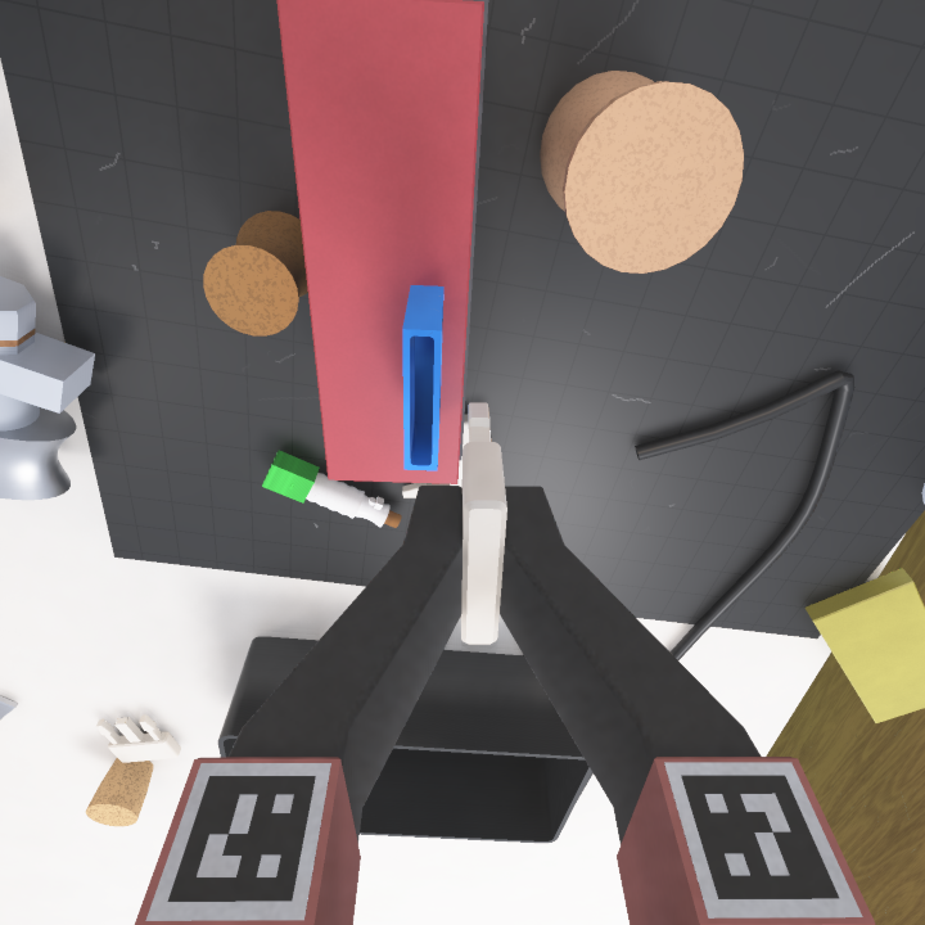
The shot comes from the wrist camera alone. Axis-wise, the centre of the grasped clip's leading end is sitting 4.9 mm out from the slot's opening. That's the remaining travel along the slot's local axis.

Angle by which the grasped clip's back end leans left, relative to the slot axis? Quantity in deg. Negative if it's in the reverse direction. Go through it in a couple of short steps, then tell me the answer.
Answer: Leading end at (476, 457)
30 mm back along its center line: (480, 544)
If it were straight, that would be at (480, 544)
The difference has a component of 0.1 px left
At about 5.0 px/mm, that's 0.1 / 5.0 = 0.0 mm
Its back end leans asin(0.0 / 30) = 0° that way
Final answer: 0

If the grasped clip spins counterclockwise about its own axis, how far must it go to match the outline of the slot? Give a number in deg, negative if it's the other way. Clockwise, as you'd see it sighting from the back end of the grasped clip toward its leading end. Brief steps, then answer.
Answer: Across its leading end, its midline runs from (467, 457) to (485, 457)
Matched to the slot, that would run from (467, 457) to (485, 458)
So it's rolled about 2° counterclockwise
Final answer: -2

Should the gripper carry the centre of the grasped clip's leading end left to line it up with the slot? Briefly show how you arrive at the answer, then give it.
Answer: Leading end at (476, 457), slot at (421, 405)
Gap along the axis ≈ 4.9 mm
Pushed straight in, it lands at (476, 446)
Its miss has a component of 55.4 px right
Scale that way ≈ 4.14 px/mm
Offset = 55.4 / 4.14 = 13.4 mm
Final answer: Yes

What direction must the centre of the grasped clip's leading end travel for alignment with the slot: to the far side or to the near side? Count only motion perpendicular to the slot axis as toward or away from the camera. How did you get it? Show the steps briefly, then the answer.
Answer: Leading end at (476, 457), slot at (421, 405)
Gap along the axis ≈ 4.9 mm
Pushed straight in, it lands at (476, 446)
Its miss has a component of 39.5 px to the far side
Scale that way ≈ 3.5 px/mm
Offset = 39.5 / 3.5 = 11.3 mm
Final answer: Near side
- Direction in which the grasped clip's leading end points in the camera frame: [-0.01, -0.59, 0.81]
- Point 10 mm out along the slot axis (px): (419, 428)
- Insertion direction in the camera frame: [-0.01, -0.59, 0.81]
